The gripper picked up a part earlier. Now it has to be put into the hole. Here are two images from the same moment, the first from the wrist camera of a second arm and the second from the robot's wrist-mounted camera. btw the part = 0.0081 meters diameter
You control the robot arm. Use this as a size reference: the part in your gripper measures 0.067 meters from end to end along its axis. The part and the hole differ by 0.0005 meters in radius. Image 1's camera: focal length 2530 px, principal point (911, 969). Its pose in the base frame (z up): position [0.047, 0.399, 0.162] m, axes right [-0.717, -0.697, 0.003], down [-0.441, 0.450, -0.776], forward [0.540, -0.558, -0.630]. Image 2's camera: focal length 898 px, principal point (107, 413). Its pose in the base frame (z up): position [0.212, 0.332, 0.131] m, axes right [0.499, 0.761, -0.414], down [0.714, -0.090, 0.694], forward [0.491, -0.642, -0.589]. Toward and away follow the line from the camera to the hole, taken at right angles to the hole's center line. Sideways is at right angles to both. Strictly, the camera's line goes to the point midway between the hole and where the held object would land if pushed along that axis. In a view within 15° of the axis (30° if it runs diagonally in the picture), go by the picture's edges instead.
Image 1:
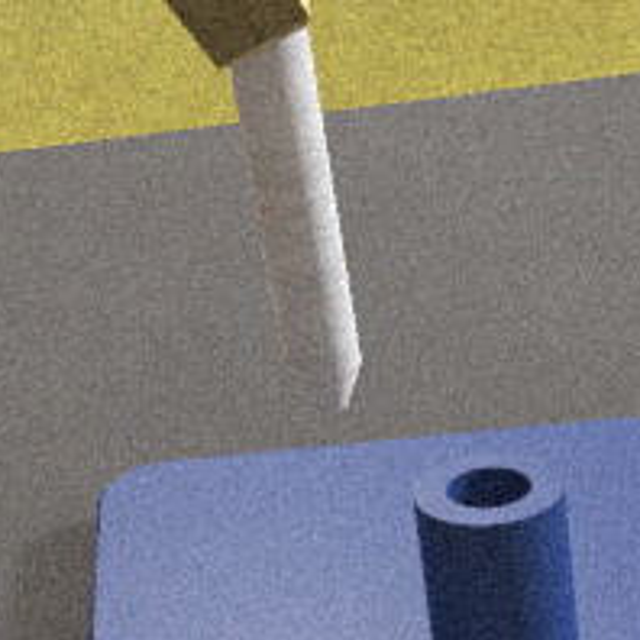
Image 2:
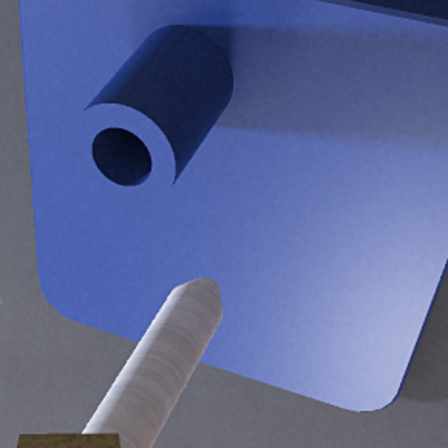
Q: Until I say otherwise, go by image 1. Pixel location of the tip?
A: (329, 402)
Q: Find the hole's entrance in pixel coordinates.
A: (488, 487)
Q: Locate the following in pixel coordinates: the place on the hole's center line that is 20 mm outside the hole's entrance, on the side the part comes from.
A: (468, 312)
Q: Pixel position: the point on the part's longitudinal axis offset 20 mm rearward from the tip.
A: (300, 234)
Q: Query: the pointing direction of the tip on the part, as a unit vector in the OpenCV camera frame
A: [-0.01, 0.72, 0.69]
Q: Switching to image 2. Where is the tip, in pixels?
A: (206, 288)
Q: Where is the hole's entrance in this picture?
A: (121, 157)
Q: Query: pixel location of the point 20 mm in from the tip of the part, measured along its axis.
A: (156, 373)
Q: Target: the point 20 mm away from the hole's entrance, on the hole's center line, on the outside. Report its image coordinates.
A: (57, 240)
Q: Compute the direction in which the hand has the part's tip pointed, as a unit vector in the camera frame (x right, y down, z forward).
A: [0.40, -0.65, 0.65]
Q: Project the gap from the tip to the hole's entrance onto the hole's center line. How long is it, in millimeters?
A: 4.2 mm
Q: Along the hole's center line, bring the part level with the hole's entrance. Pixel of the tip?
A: (216, 271)
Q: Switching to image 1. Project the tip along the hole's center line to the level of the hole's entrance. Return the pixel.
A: (334, 437)
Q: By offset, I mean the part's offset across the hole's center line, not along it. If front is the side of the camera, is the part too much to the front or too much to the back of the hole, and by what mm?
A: Too much to the back, 15.1 mm.
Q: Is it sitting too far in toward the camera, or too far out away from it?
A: Too far out away from it
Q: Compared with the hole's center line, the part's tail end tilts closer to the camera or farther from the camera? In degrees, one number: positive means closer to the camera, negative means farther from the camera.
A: 5
